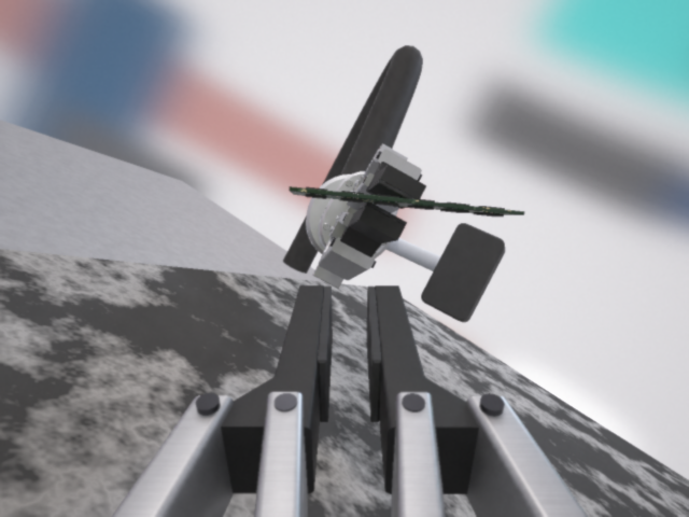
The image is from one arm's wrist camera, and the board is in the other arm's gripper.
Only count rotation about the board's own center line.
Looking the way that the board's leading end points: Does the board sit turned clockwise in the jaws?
Yes
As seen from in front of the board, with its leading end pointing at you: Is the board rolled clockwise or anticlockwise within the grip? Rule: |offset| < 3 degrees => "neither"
Anticlockwise
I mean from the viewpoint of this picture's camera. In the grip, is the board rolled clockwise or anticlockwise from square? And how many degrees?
22 degrees anticlockwise
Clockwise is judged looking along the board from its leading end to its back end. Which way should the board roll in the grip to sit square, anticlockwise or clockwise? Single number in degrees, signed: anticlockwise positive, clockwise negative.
-22
